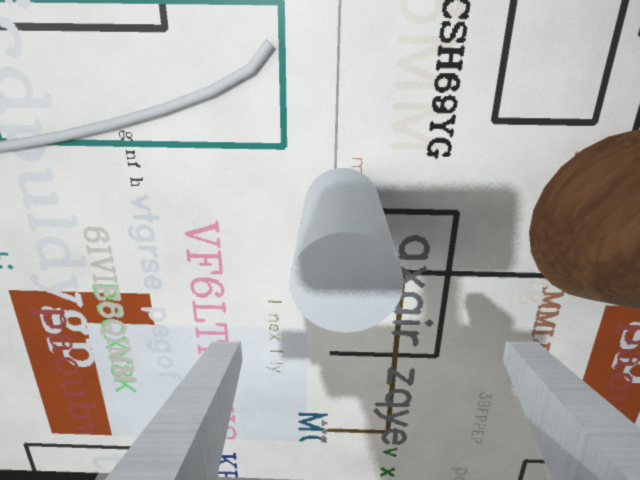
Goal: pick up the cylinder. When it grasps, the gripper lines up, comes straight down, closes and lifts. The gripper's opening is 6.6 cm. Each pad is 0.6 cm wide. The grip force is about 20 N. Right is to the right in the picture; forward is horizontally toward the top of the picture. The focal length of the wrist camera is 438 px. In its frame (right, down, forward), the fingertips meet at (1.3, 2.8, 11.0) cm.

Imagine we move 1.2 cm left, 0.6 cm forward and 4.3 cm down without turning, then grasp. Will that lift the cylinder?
Yes.

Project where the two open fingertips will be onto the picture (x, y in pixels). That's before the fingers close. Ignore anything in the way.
(229, 255) and (425, 254)
